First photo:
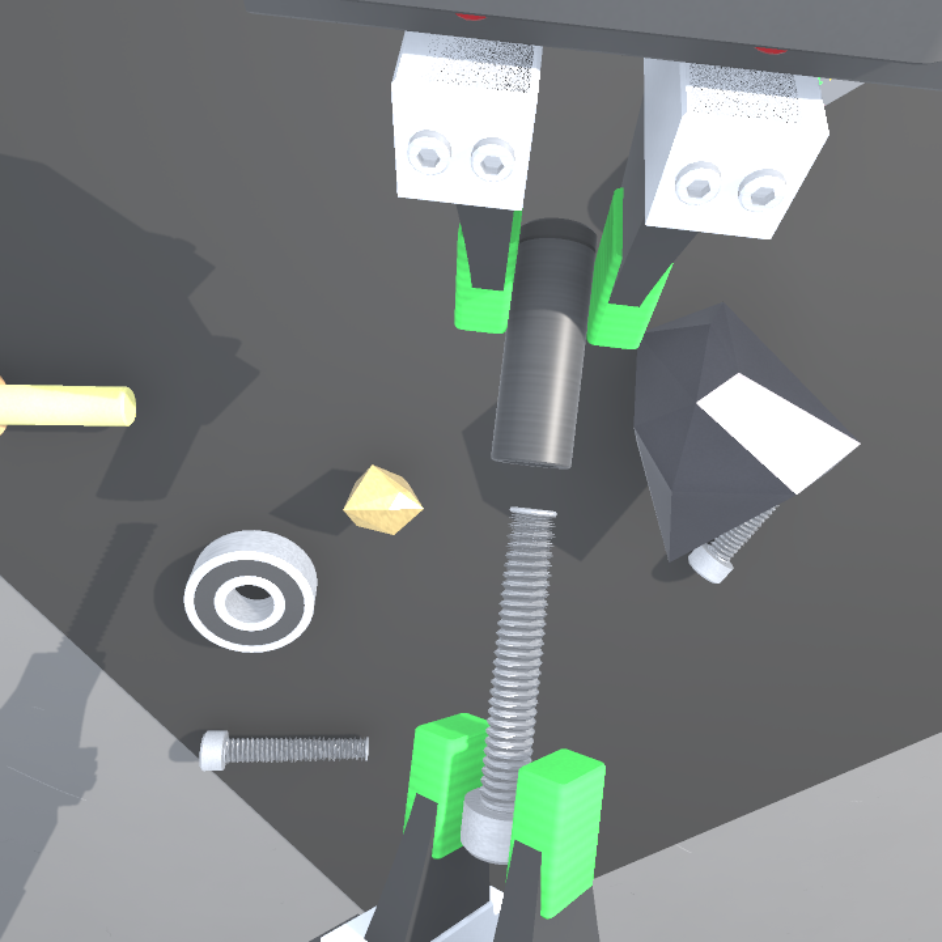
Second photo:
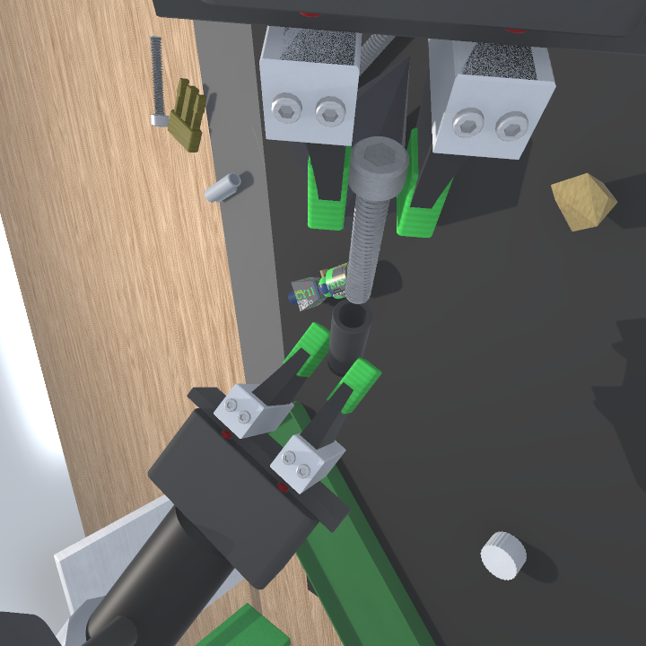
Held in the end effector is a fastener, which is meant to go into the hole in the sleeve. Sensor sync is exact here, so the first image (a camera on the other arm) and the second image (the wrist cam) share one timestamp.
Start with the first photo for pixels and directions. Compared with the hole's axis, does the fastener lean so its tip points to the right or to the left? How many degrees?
left, 1°
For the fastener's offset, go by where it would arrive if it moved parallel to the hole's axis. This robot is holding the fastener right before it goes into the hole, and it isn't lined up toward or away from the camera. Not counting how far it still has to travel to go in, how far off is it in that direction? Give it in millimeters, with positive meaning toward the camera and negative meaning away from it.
-4.4 mm
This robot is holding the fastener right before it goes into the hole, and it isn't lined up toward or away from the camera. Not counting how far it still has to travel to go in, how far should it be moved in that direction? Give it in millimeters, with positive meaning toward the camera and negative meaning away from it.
+4.4 mm
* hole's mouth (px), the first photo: (530,464)
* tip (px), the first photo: (533,509)
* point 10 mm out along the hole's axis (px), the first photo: (524,514)
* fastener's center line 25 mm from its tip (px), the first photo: (520,632)
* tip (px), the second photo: (357,293)
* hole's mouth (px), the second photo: (352,315)
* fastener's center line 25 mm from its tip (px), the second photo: (363,254)
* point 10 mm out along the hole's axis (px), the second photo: (354,302)
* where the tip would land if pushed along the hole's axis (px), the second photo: (355,305)
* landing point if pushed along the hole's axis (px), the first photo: (538,466)
